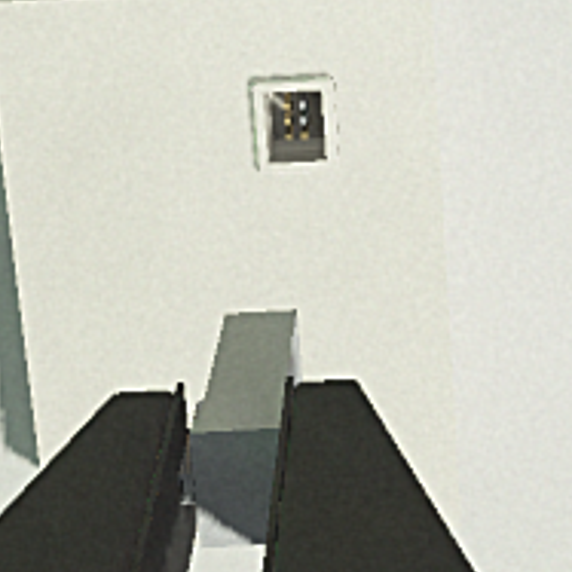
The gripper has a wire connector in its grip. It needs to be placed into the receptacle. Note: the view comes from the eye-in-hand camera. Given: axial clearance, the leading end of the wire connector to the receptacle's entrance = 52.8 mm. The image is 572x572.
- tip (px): (264, 352)
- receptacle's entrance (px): (294, 127)
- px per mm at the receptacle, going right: 8.2
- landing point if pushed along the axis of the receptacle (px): (297, 156)
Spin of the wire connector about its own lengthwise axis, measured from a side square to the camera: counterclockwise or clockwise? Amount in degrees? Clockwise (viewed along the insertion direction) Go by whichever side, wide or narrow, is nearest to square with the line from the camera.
13.8 degrees counterclockwise
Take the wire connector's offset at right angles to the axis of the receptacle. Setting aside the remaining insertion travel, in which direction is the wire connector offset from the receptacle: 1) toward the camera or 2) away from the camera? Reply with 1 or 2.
2
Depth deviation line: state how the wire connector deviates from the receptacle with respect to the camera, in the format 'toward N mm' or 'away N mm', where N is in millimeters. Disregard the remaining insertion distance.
away 3.8 mm
